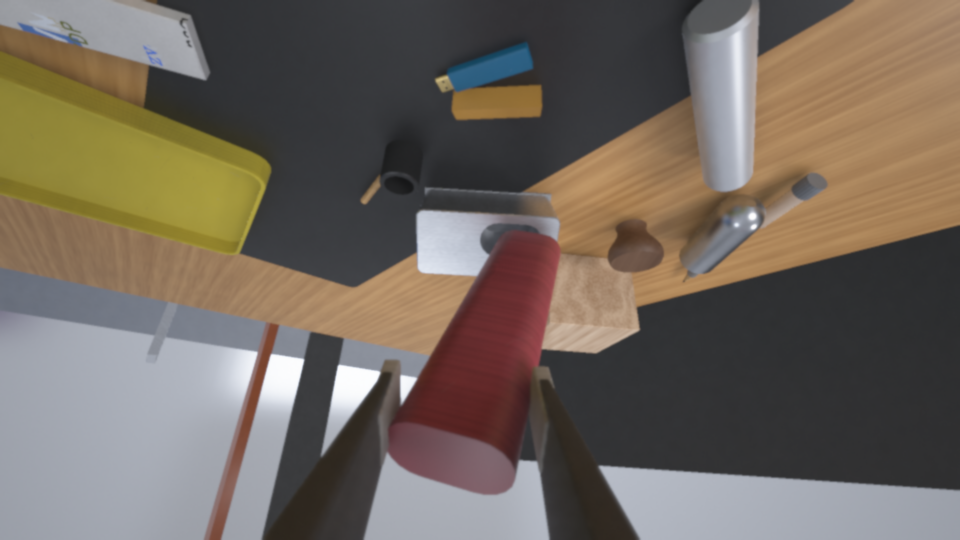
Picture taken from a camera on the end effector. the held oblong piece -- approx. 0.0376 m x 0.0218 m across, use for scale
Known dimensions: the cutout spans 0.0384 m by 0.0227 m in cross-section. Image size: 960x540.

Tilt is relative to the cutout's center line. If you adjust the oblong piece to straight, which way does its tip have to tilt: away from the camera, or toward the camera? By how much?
Toward the camera, 4.0 degrees
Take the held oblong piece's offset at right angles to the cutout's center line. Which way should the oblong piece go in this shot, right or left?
It should go left.
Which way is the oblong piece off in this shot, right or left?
It's off to the right.
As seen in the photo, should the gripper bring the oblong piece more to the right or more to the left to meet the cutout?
It should bring it more to the left.
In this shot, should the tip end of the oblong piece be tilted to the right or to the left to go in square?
It should be tilted to the left.
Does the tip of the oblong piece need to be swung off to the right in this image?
No.
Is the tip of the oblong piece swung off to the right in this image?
Yes.
